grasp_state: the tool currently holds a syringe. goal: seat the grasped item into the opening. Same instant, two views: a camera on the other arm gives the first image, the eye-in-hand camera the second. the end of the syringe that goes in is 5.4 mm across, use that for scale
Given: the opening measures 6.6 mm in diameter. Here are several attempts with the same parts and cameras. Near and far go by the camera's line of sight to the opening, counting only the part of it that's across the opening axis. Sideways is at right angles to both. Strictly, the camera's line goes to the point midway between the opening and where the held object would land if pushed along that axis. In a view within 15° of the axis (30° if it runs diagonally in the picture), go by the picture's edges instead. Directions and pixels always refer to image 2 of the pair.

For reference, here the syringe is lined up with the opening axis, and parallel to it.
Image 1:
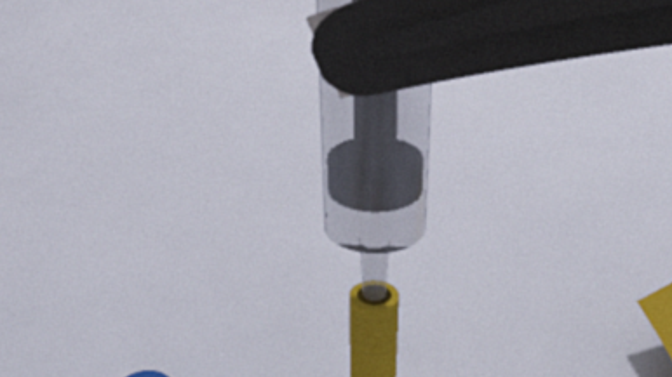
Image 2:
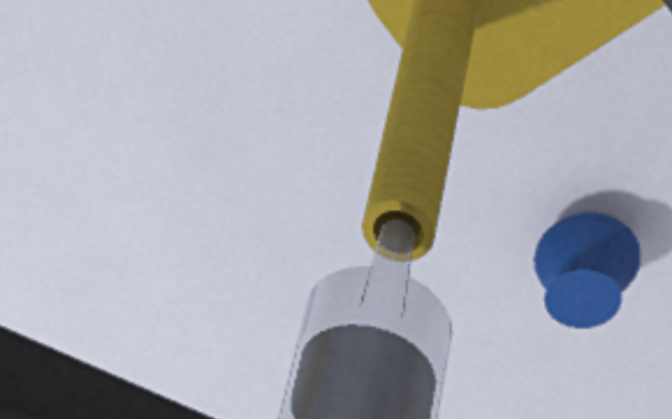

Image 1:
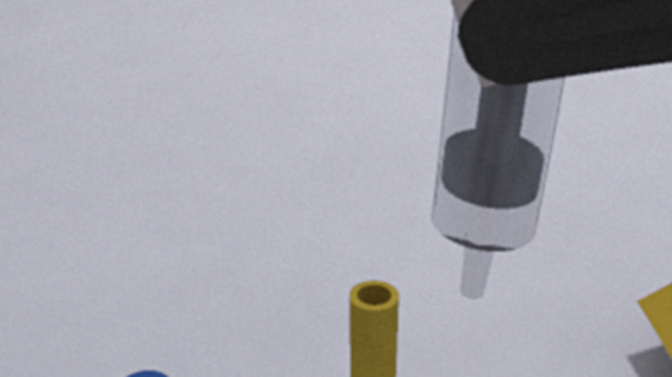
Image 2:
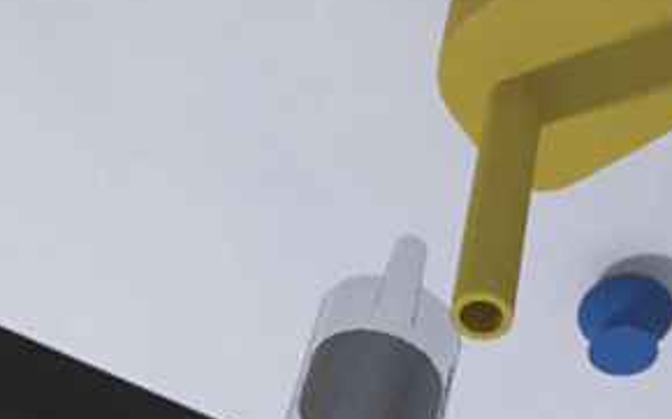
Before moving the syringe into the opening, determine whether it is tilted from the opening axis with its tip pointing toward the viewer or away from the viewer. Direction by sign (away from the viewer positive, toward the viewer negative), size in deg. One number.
2
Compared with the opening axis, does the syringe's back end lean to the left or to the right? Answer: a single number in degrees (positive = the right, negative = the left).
-2
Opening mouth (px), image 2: (481, 317)
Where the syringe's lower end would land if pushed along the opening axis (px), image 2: (416, 222)

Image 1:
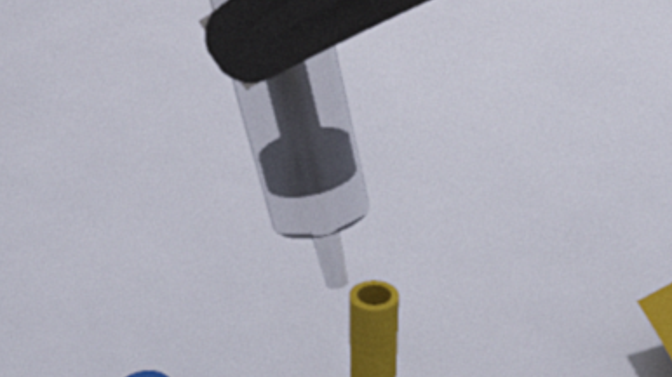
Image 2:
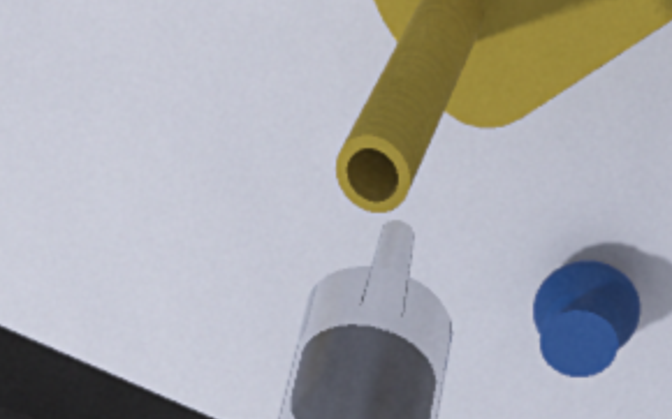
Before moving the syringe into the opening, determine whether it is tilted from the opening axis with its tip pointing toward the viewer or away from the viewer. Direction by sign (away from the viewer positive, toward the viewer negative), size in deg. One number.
-7
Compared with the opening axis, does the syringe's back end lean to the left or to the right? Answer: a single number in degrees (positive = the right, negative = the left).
9
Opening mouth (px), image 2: (372, 175)
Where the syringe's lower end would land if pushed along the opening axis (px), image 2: (399, 230)

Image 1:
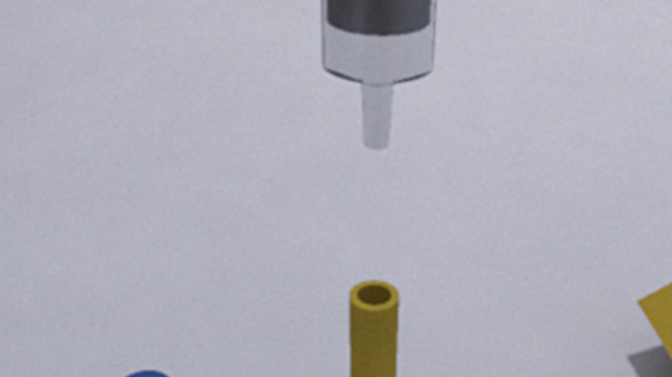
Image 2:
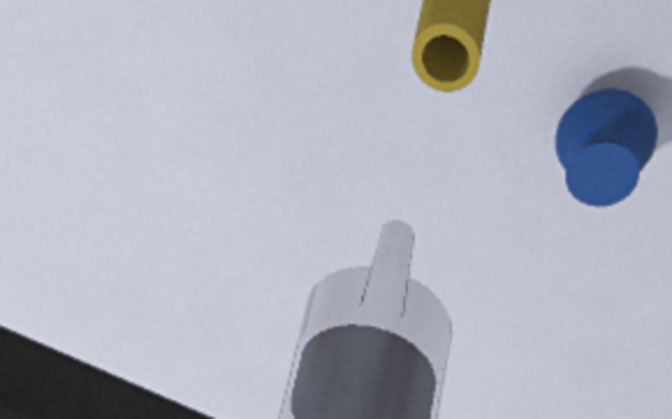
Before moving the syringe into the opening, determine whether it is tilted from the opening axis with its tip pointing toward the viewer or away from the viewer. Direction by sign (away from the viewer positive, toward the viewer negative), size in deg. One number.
1
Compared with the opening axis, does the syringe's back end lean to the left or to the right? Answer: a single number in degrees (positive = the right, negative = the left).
0
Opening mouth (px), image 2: (445, 59)
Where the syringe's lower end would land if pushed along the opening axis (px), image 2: (430, 71)

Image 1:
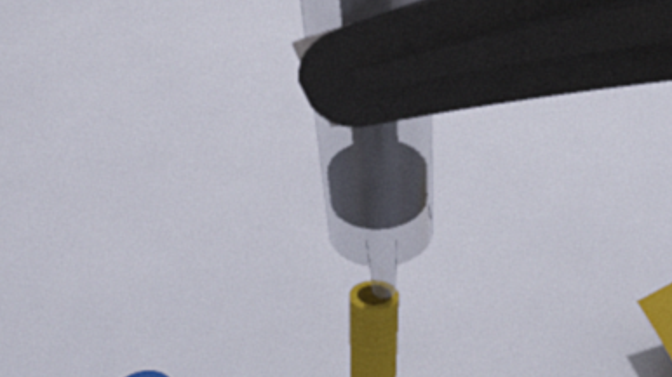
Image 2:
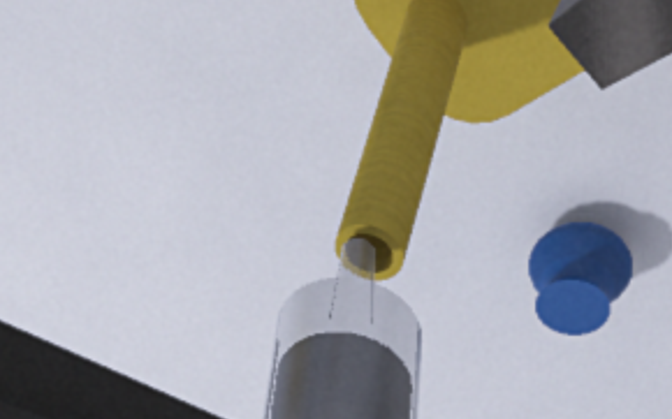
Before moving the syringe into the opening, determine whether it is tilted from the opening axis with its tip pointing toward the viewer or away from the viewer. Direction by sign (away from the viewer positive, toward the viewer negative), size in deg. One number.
8
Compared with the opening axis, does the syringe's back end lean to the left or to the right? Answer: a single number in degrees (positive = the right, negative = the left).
7
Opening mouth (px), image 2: (369, 253)
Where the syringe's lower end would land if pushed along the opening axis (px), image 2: (361, 242)

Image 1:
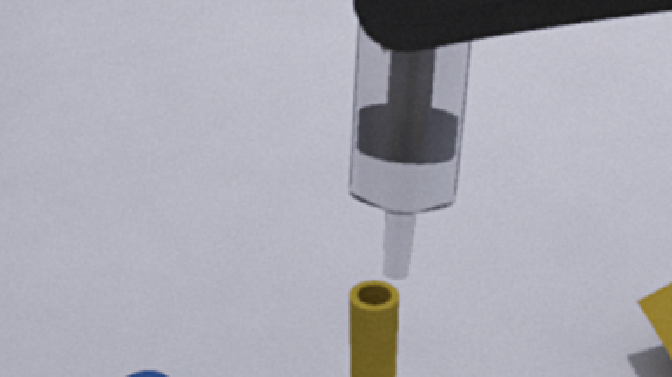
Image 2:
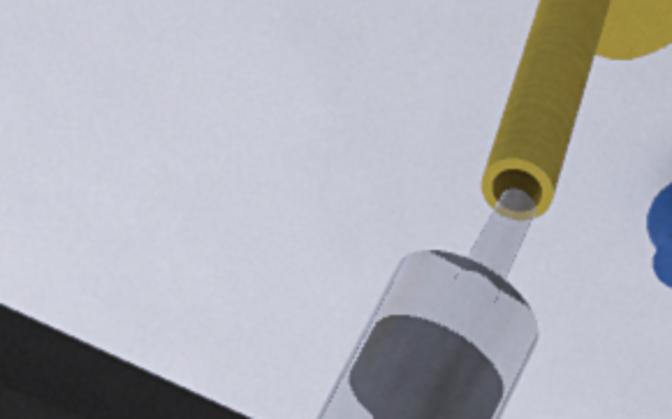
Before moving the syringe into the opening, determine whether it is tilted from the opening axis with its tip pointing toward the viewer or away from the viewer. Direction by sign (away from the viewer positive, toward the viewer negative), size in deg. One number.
-7
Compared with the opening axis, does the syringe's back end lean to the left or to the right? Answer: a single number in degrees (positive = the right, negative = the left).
-9
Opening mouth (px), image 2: (517, 190)
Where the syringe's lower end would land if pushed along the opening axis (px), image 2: (537, 143)
